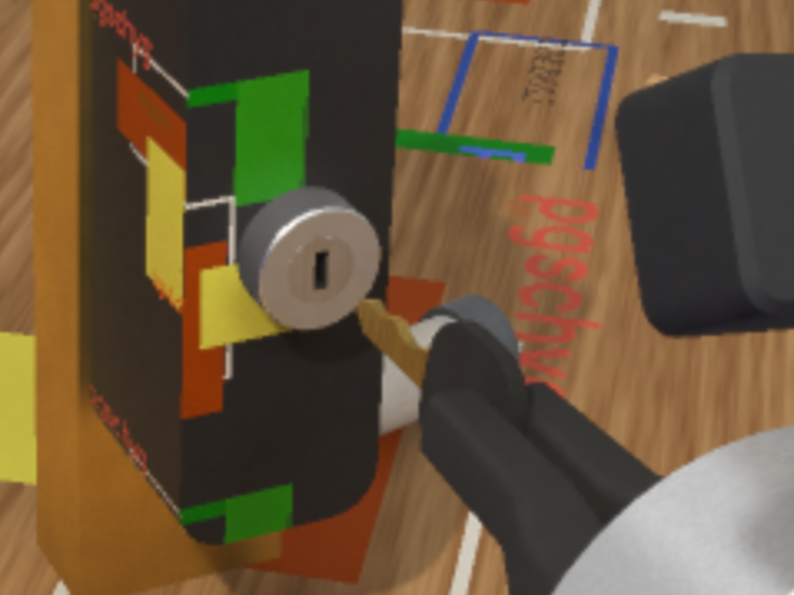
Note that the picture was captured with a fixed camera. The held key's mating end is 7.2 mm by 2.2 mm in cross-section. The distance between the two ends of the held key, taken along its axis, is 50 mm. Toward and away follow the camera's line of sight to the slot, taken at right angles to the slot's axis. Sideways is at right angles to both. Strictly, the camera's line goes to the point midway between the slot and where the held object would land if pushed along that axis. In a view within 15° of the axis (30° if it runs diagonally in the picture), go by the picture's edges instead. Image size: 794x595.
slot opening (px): [320, 270]
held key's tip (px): [363, 304]
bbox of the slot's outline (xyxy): [313, 250, 328, 290]
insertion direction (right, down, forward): [-0.42, -0.38, 0.82]
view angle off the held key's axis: 40°
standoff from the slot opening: 16.1 mm
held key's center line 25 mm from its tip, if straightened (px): [435, 375]
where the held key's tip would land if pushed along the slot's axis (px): [321, 263]
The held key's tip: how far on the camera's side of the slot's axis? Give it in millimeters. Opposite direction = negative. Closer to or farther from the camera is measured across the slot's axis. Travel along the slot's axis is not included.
+1.0
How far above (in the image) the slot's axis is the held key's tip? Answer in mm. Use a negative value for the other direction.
+1.0
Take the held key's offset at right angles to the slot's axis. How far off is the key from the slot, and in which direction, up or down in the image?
1.0 mm up
